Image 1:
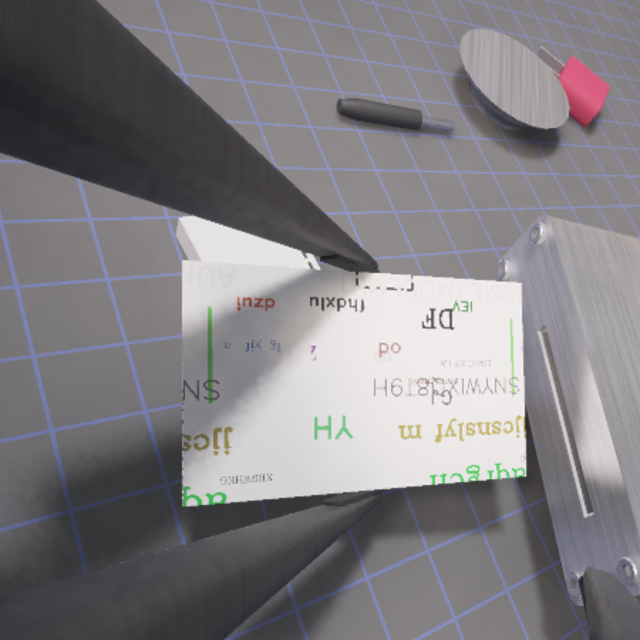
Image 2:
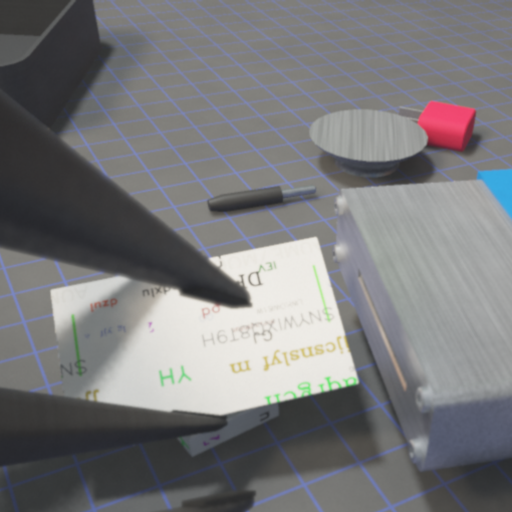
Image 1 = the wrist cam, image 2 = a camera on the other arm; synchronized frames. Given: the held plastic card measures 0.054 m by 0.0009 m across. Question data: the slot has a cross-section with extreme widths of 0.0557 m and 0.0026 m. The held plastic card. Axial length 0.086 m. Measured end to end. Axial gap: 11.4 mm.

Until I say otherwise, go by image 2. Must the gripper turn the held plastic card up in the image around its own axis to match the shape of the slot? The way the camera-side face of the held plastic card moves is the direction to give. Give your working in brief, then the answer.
Across its tip, its midline runs from (317, 241) to (357, 379)
Matched to the slot, that would run from (319, 262) to (357, 359)
So it's rolled about 23° down in the image
Answer: Yes
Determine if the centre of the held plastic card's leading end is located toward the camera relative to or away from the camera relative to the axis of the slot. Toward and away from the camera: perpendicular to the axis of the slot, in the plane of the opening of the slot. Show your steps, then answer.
Image 2: tip at (336, 307), slot at (380, 324)
Image 1: tip at (523, 378), slot at (563, 415)
Let g be the gap along the axis, d the offset away from image 2's camera, and s the offset downward in image 2
s ≈ -6.8 mm
In image 2 it looks 13.1 mm out along the axis: 0.97 g + 0.25 d = 13.1
In image 1 it looks -9.8 mm across the axis (down is positive): -0.47 d + 0.88 s = -9.8
Solving: g = 11.4 mm, d = 8.1 mm
Answer: Away
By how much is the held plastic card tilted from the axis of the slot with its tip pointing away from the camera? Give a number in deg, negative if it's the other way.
-4
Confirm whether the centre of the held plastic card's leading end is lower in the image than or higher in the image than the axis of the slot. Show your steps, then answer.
Tip at (336, 307), slot at (380, 324)
Gap along the axis ≈ 11.4 mm
Pushed straight in, it lands at (371, 304)
Its miss has a component of 21.5 px up in the image
Scale that way ≈ 3.17 px/mm
Offset = 21.5 / 3.17 = 6.8 mm
Answer: Higher
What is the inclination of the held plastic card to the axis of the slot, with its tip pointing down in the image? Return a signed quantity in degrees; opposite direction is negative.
-6
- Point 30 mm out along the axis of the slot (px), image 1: (472, 412)
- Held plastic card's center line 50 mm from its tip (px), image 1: (345, 380)
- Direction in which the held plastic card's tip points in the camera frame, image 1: [0.91, 0.00, 0.42]
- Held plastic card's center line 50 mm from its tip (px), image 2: (179, 341)
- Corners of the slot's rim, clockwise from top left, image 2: (359, 270), (405, 381), (404, 388), (358, 277)
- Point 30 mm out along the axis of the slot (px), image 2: (284, 335)
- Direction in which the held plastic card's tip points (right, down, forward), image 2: [0.96, -0.22, 0.14]
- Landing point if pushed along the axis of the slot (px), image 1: (555, 381)
